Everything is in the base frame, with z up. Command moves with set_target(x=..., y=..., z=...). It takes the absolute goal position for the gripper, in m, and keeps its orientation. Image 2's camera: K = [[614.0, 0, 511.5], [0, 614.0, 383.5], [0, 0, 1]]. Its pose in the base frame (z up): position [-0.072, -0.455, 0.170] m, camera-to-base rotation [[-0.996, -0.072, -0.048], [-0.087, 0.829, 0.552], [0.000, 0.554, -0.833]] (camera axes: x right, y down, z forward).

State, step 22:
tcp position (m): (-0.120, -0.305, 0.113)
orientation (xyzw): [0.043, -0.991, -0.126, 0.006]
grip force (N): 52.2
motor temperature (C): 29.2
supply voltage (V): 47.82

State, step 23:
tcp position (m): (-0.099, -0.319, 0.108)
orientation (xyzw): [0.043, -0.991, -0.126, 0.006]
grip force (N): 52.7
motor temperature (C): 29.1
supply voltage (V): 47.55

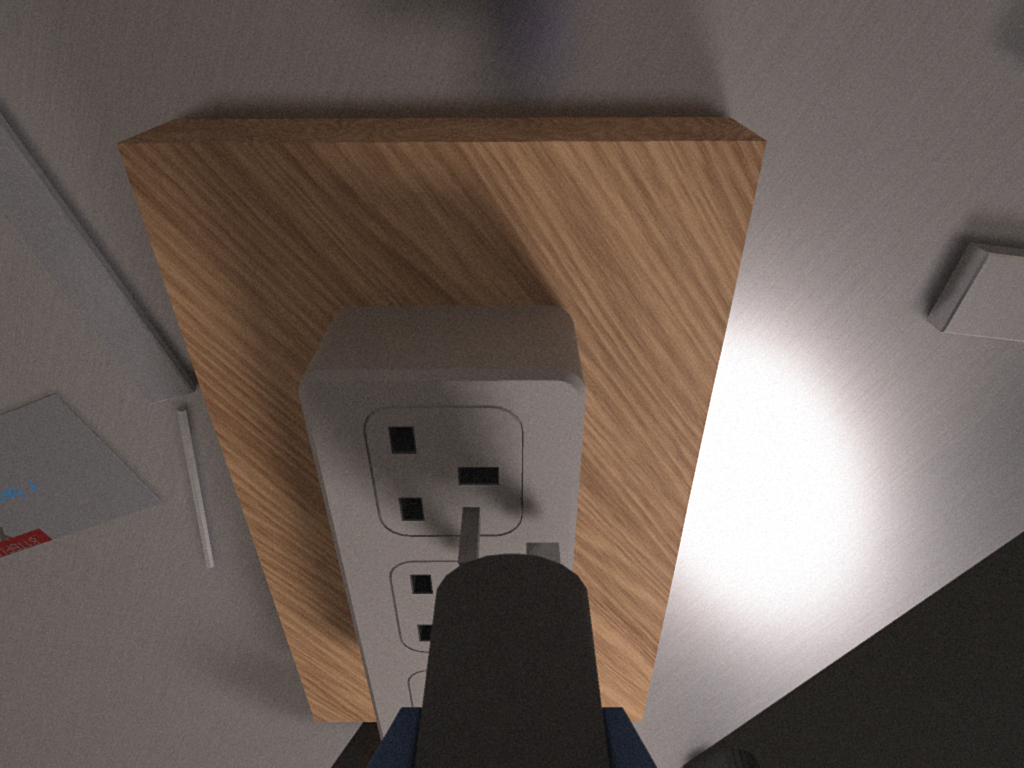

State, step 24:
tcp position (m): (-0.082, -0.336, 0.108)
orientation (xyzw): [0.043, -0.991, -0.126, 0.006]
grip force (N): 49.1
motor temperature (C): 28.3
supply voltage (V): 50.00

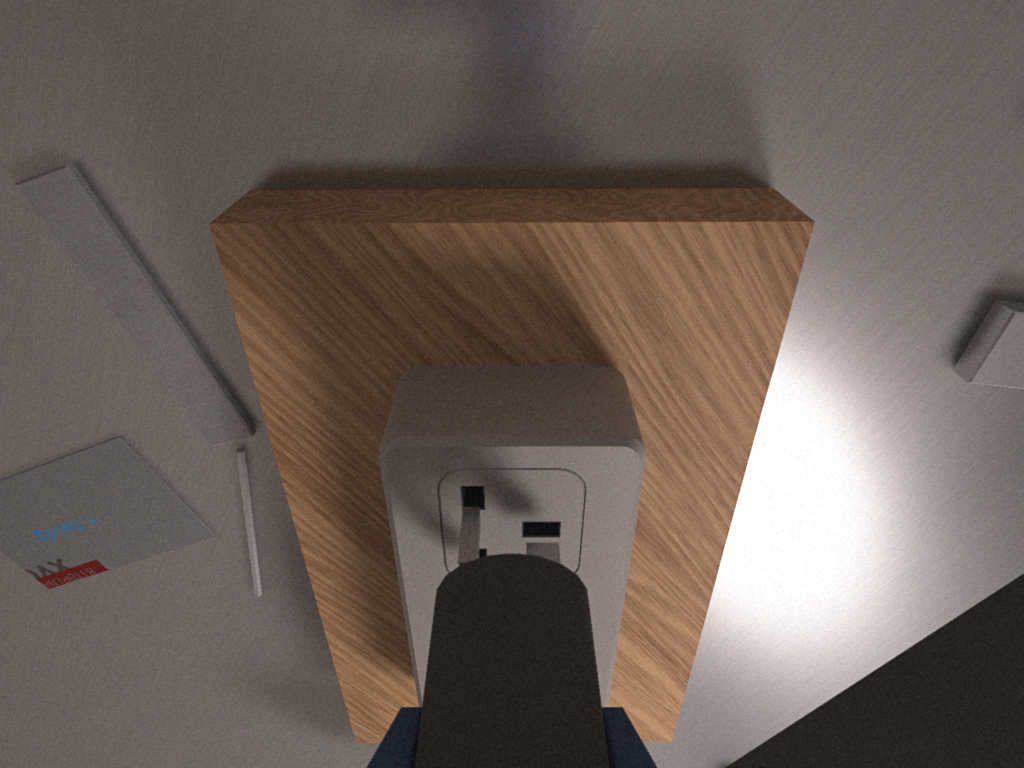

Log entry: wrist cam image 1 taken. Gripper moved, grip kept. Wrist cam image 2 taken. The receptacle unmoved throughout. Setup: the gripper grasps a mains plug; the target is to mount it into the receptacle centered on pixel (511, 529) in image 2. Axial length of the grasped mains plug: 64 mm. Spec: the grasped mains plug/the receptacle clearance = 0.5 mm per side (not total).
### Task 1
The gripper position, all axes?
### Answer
(-0.082, -0.336, 0.108)
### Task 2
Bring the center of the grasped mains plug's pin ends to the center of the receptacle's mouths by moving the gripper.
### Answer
set_target(x=-0.082, y=-0.336, z=0.102)
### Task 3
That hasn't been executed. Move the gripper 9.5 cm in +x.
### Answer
set_target(x=0.013, y=-0.336, z=0.108)
